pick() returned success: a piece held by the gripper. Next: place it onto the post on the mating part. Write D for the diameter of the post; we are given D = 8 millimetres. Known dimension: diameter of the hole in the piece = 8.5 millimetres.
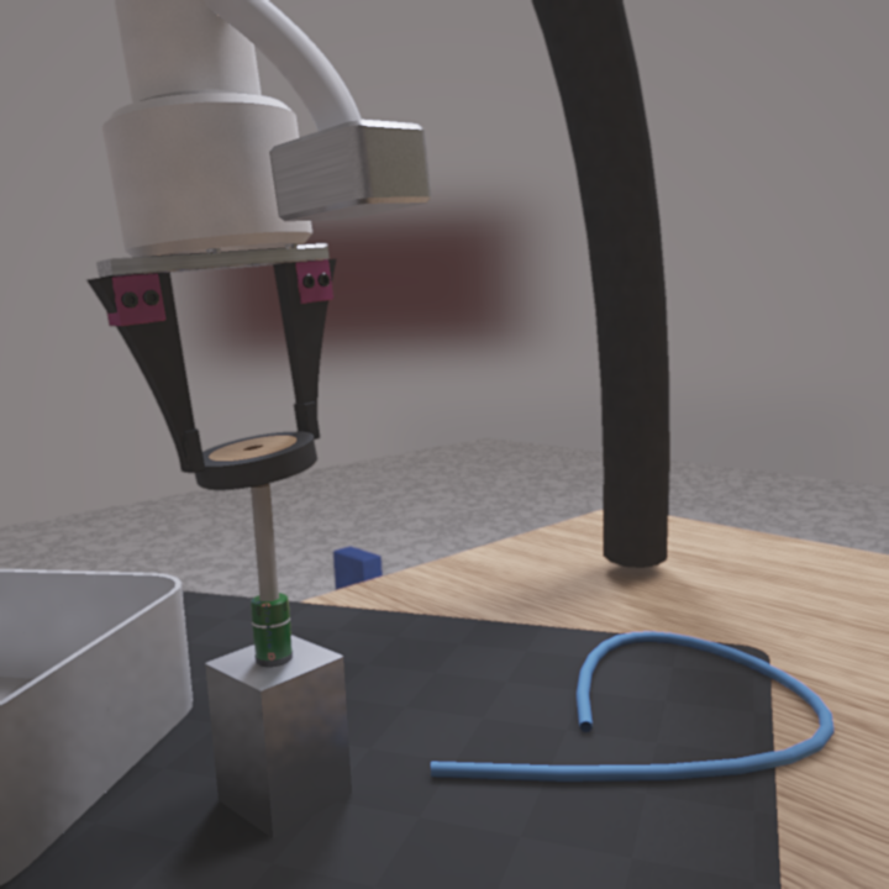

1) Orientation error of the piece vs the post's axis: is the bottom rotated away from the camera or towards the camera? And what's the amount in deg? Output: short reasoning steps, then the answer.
If it were straight, the piece would be seen about 80° from end-on
It's seen about 77° from end-on
Its back end leans 80 - 77 = 3° towards the camera, so its bottom points away from the camera
=> Away, 3 degrees

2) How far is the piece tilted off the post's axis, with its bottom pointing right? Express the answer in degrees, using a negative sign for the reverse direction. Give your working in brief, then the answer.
Bottom at [258, 471]
10 mm back along its center line: [253, 447]
If it were straight, that would be at [256, 447]
The difference has a component of 3.2 px left
At about 2.52 px/mm, that's 3.2 / 2.52 = 1.3 mm
Its back end leans asin(1.3 / 10) = 7° that way, so its bottom points right
=> 7
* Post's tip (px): [260, 485]
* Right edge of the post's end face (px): [270, 484]
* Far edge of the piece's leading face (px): [257, 458]
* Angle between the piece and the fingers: 3 degrees
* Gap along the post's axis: 5.6 mm
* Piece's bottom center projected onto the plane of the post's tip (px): [259, 484]
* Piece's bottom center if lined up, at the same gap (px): [259, 472]
